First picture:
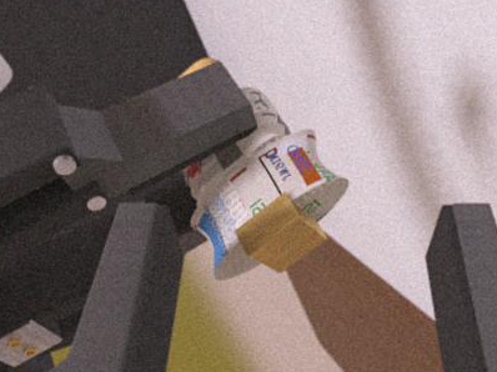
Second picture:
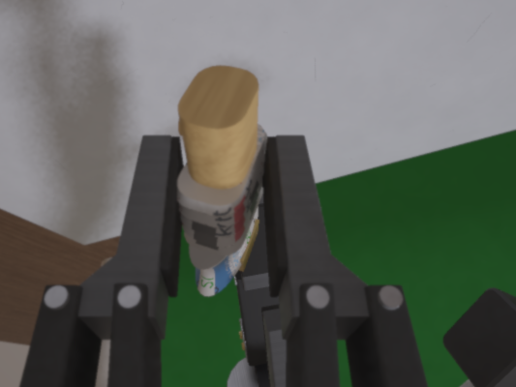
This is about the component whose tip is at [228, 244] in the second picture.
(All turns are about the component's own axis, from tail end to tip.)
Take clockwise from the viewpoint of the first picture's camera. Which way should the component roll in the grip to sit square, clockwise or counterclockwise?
Clockwise
